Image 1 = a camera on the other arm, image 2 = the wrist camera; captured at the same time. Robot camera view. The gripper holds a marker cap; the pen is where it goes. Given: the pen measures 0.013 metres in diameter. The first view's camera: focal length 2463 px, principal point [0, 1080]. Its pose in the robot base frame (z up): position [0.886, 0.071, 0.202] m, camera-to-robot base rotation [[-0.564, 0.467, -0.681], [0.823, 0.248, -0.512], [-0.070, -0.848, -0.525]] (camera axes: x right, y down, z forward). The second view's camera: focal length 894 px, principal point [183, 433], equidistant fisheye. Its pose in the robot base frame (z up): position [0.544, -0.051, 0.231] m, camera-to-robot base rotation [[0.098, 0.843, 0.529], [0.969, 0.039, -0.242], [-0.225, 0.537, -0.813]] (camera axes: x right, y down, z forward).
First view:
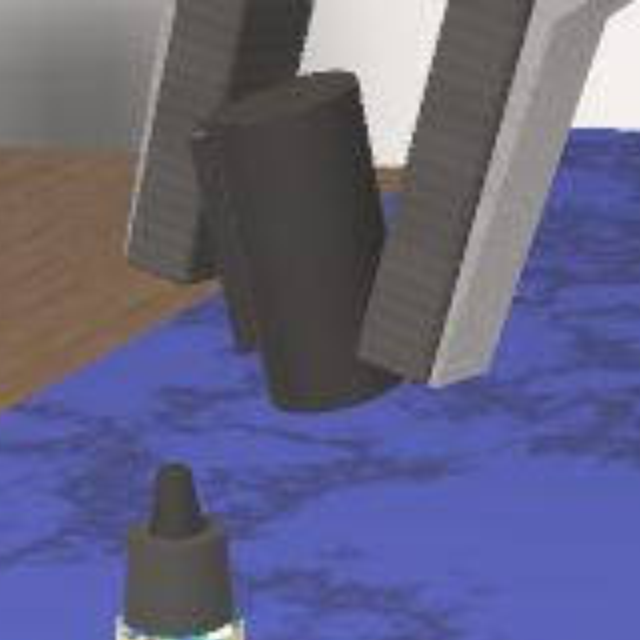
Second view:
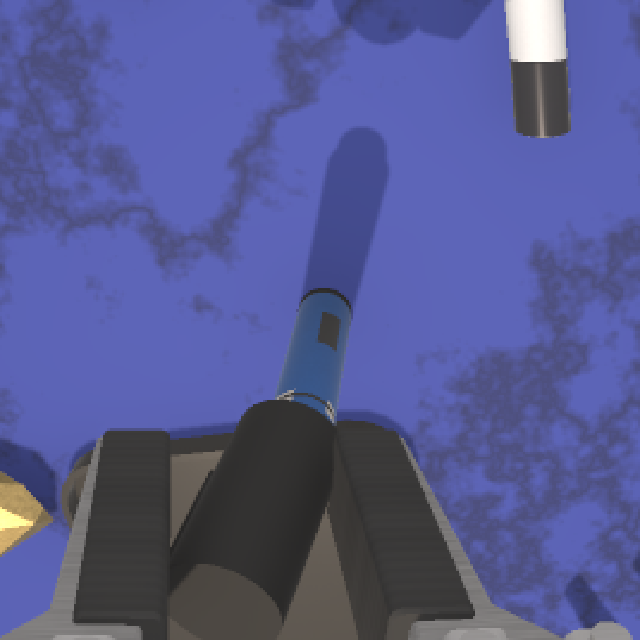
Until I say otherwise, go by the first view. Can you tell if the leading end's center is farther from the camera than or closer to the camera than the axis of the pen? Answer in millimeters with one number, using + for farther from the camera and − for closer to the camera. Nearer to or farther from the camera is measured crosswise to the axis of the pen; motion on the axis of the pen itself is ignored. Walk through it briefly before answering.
The first view: leading end at [340, 385], pen at [174, 469]
The second view: leading end at [290, 442], pen at [266, 575]
Let g be the gap along the axis, d the offset away from the first view's camera, and s the offset to the right in the first view
s ≈ 19.7 mm
In the first view it looks 8.8 mm out along the axis: 0.95 g + 0.31 d - 0.01 s = 8.8
In the second view it looks -21.3 mm out along the axis: 0.68 g - 0.55 d - 0.49 s = -21.3
Solving: g = 1.8 mm, d = 23.4 mm
Final answer: 23.4
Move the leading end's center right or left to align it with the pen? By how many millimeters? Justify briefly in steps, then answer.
Leading end at [340, 385], pen at [174, 469]
Gap along the axis ≈ 1.9 mm
Pushed straight on, it lands at [340, 400]
Its miss has a component of 167.7 px right
Scale that way ≈ 8.52 px/mm
Offset = 167.7 / 8.52 = 19.7 mm
Final answer: Left, 19.7 mm
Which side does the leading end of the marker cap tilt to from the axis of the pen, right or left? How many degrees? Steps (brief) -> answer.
Leading end at [340, 385]
30 mm back along its center line: [289, 136]
If it were straight, that would be at [341, 125]
The difference has a component of 52.2 px left
At about 8.78 px/mm, that's 52.2 / 8.78 = 5.9 mm
Its back end leans asin(5.9 / 30) = 11° that way, so its leading end points right
Final answer: Right, 11°
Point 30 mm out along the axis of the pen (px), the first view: [164, 197]
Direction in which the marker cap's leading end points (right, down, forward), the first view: [0.27, 0.81, 0.53]
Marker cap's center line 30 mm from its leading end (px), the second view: [229, 584]
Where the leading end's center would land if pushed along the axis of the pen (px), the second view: [292, 435]
